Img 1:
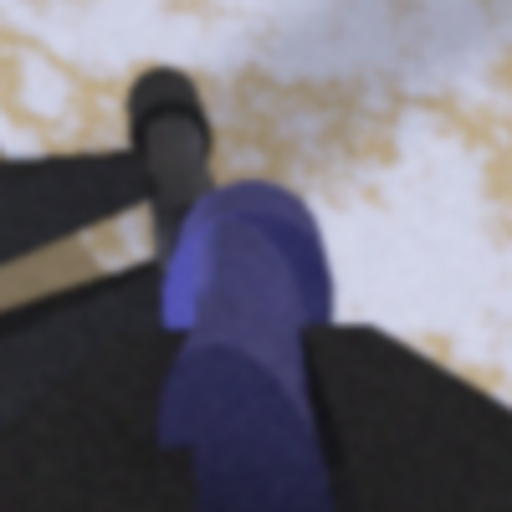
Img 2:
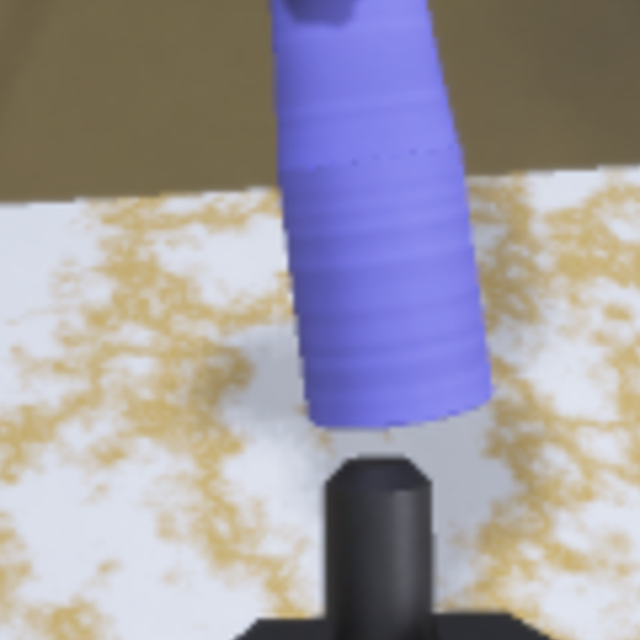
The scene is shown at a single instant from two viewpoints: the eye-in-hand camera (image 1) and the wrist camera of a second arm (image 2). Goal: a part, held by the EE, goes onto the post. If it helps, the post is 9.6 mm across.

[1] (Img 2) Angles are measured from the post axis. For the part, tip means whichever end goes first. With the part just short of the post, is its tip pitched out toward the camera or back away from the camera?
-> Back away from the camera
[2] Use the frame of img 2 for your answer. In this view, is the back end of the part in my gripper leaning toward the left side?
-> Yes
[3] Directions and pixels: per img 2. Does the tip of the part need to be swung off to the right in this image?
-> No.
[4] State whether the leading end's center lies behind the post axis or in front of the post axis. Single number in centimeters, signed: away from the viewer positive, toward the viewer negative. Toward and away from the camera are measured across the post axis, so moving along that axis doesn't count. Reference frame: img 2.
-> 0.6
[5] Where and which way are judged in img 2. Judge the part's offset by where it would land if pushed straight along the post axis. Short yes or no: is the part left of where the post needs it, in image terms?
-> No
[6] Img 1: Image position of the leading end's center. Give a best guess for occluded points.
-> (251, 254)
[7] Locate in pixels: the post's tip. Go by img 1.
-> (194, 246)
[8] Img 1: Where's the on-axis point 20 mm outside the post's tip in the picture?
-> (205, 299)
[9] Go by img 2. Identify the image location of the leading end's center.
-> (401, 407)
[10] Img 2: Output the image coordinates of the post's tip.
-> (376, 460)
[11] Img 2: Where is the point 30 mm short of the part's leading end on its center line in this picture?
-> (358, 83)
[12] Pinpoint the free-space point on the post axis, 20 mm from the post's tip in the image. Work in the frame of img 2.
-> (373, 229)
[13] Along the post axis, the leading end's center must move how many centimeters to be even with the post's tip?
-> 0.4 cm
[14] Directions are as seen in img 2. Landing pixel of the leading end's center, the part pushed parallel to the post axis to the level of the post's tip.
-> (401, 449)
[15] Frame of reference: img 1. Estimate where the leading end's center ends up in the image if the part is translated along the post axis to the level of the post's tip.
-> (248, 245)
